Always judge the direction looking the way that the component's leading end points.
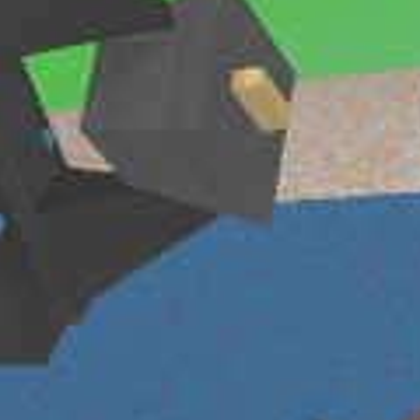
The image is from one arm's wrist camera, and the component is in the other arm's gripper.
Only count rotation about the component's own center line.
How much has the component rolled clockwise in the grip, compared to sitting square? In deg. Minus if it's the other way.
23
